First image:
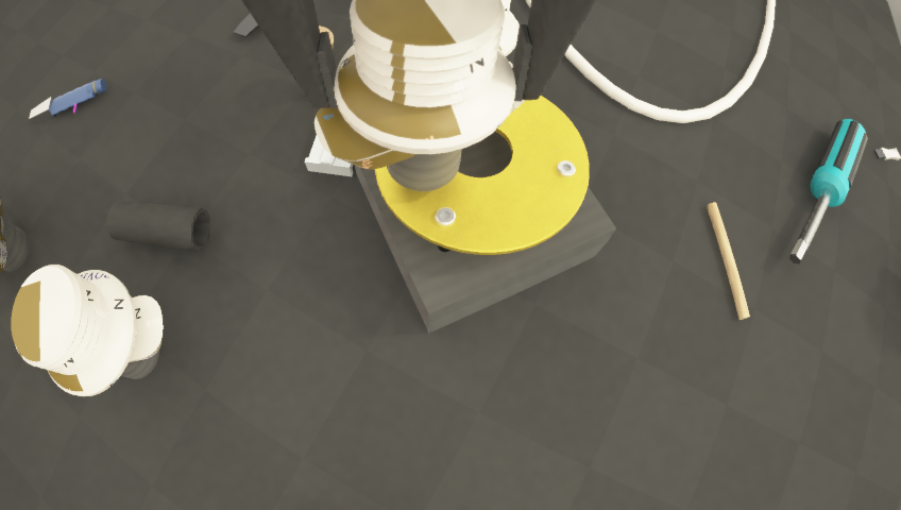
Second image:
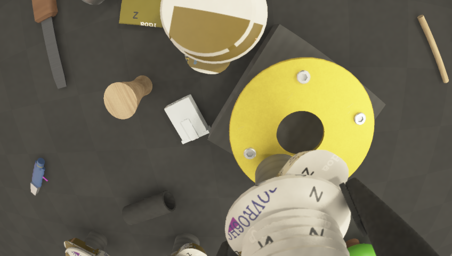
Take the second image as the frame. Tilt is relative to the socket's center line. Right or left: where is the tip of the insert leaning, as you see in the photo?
left

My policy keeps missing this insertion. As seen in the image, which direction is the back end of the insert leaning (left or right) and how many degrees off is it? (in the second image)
Right, 3 degrees

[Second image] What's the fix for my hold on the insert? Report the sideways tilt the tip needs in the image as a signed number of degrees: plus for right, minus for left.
3°

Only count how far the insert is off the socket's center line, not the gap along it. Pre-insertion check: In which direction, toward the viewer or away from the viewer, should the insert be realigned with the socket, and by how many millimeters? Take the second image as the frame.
Toward the viewer, 13.7 mm

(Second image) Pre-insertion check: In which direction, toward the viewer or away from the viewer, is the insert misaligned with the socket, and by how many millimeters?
Away from the viewer, 13.7 mm

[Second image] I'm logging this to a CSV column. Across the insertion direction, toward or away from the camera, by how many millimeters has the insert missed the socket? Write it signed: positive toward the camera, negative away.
-13.7

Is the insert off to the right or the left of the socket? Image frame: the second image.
It's off to the left.
